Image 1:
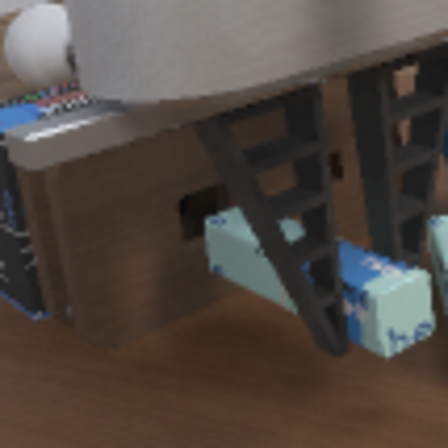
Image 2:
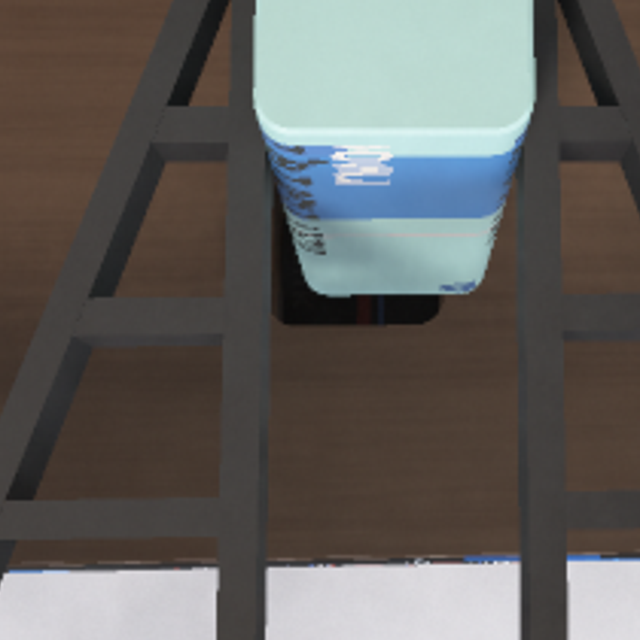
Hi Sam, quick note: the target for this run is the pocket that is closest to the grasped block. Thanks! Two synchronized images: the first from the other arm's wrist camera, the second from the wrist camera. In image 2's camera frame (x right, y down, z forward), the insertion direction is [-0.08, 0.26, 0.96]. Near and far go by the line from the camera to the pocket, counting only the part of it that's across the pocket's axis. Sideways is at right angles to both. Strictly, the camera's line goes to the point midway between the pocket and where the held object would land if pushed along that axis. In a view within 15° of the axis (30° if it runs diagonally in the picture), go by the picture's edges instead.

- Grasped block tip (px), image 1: (231, 237)
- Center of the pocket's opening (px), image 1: (206, 217)
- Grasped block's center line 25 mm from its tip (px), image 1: (293, 264)
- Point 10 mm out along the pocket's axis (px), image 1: (228, 226)
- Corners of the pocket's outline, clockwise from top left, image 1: (176, 198), (227, 180), (235, 234), (185, 254)
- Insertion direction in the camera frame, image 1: [-0.66, -0.16, 0.73]
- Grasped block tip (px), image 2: (394, 206)
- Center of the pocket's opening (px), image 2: (356, 238)
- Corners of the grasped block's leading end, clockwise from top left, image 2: (306, 119), (483, 119), (484, 294), (303, 295)
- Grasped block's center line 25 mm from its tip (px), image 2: (394, 143)
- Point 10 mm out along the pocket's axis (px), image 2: (354, 219)
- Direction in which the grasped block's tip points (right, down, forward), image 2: [-0.08, 0.26, 0.96]
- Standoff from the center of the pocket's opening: 17 mm
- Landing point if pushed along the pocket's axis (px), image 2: (394, 238)
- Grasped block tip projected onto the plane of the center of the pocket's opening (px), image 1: (195, 221)
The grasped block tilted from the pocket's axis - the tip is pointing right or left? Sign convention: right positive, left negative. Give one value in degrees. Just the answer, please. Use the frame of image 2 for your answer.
0
